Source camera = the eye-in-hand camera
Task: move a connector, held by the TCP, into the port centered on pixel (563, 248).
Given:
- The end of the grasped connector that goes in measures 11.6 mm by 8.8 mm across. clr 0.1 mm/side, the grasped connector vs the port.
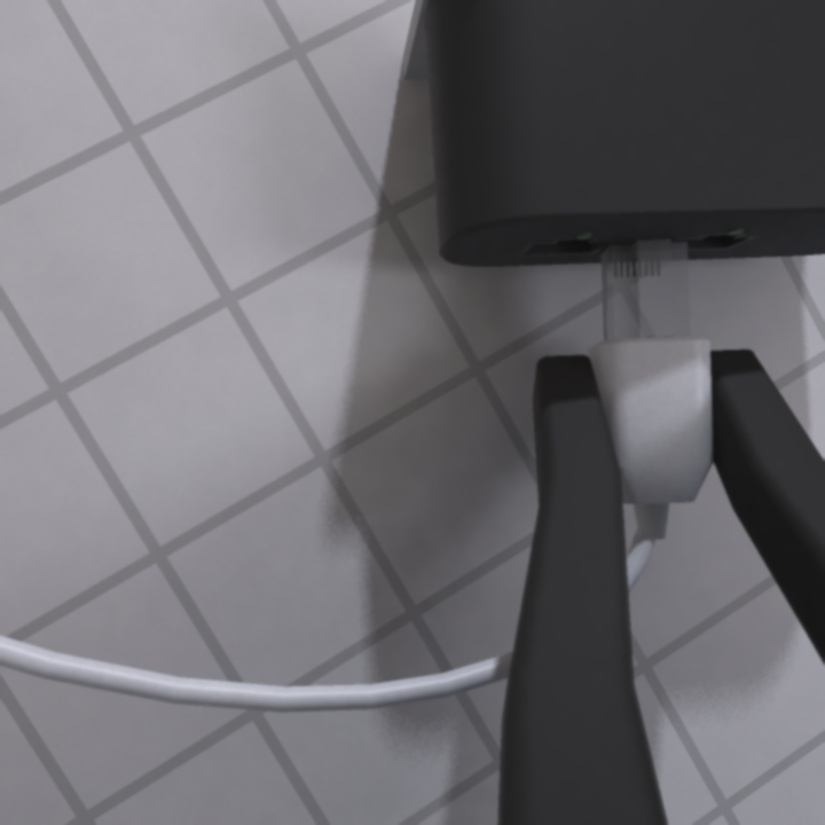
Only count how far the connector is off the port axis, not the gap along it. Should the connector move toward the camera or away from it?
toward
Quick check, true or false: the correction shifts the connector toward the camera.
True
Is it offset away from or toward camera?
Away
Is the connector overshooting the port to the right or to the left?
right
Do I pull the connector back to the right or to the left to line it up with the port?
left
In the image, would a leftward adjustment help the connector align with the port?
Yes
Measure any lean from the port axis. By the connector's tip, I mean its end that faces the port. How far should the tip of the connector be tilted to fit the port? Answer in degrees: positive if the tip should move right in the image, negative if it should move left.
-2°
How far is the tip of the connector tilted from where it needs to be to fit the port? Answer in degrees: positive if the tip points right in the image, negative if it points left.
+2°
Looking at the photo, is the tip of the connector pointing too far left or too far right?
It's pointing too far right.
